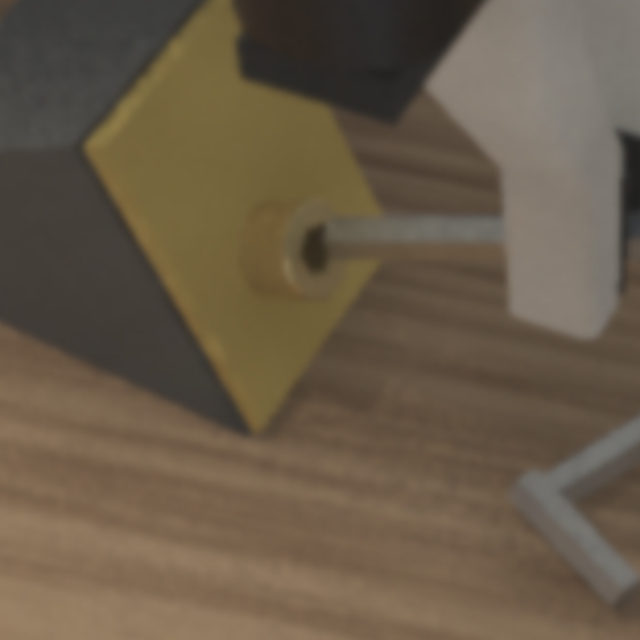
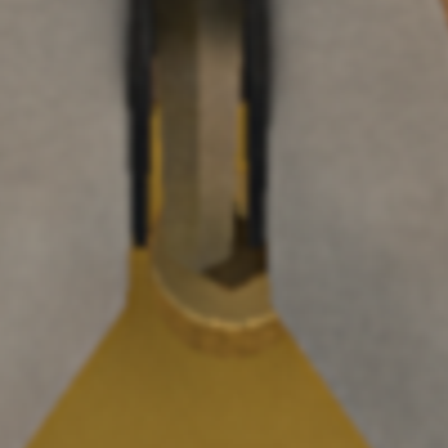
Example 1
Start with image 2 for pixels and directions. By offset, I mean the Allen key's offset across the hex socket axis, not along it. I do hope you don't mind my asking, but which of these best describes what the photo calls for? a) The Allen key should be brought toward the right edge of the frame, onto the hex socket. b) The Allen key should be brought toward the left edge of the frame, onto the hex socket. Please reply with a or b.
a
